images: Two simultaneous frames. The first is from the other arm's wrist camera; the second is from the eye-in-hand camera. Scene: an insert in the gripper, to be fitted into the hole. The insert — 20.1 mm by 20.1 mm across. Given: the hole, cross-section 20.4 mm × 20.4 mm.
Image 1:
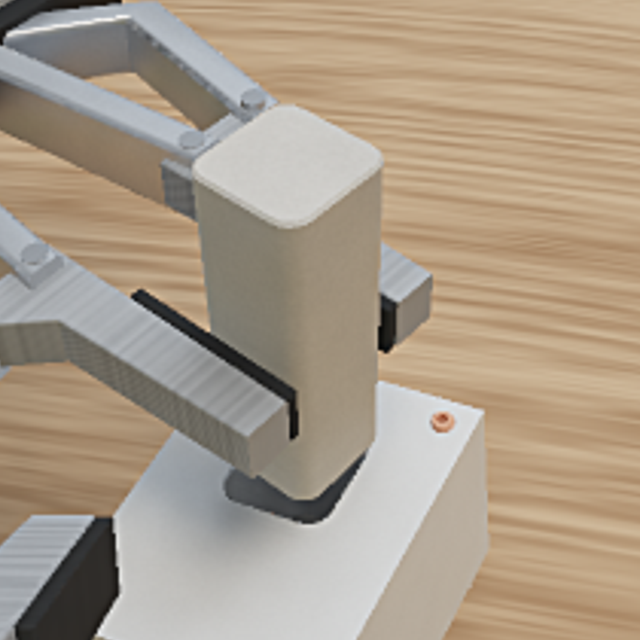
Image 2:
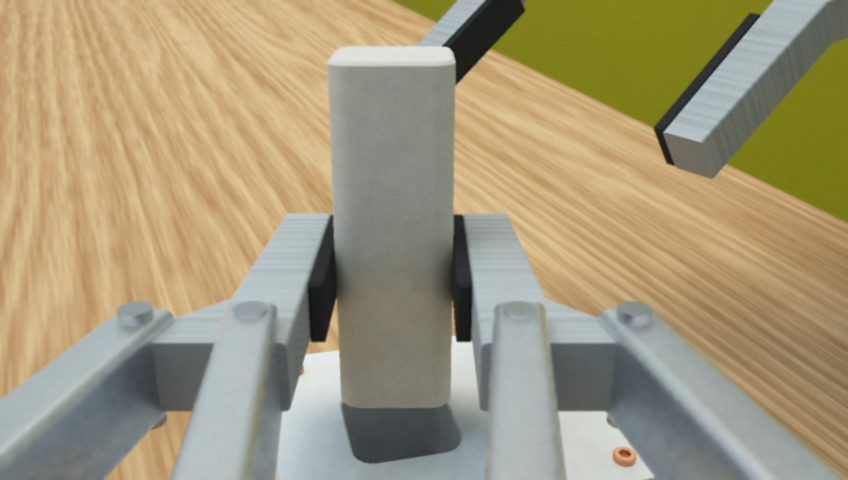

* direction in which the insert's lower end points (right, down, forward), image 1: [-0.05, 0.53, 0.84]
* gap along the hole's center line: 7.8 mm
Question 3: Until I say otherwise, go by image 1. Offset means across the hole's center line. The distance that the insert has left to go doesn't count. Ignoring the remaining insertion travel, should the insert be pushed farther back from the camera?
Yes.
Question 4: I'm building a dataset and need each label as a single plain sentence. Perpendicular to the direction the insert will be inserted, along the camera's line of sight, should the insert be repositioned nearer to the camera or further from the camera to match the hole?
It should be repositioned further from the camera.
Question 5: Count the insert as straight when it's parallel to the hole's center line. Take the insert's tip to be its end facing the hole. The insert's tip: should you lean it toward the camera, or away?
toward
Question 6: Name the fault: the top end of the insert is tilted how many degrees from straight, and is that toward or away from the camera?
5 degrees toward the camera
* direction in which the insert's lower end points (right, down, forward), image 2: [0.00, 0.94, 0.35]
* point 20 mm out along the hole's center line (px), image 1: (278, 388)
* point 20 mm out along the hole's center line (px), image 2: (400, 333)
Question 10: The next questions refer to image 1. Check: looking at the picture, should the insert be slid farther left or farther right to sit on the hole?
Farther left
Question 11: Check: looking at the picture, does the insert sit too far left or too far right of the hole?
Too far right
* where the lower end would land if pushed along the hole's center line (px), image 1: (306, 470)
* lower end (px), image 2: (397, 380)
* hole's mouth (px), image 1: (295, 467)
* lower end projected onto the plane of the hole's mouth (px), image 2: (396, 413)
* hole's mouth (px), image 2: (399, 420)
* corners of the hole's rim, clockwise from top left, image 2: (339, 394), (437, 381), (465, 448), (355, 465)
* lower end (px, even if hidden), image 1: (300, 440)
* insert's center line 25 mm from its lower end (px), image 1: (295, 340)
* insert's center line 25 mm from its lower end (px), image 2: (395, 258)
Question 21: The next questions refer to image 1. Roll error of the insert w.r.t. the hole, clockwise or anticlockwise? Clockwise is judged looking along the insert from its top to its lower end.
clockwise
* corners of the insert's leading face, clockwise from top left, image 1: (220, 446), (295, 379), (380, 434), (305, 506)
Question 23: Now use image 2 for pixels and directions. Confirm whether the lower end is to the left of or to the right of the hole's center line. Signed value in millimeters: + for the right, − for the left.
-0.6
